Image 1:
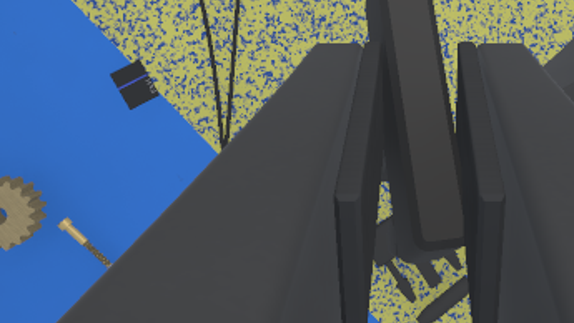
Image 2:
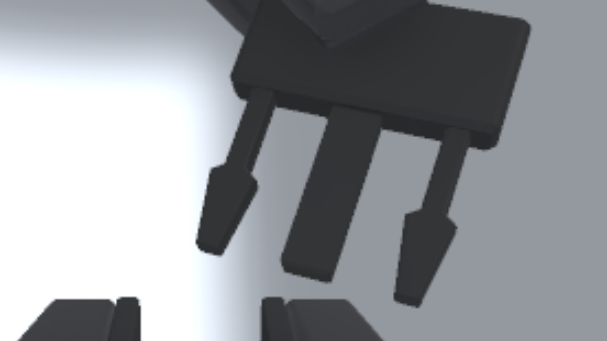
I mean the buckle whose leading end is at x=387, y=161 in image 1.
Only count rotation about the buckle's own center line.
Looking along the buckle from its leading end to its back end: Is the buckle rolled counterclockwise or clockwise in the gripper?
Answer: Clockwise
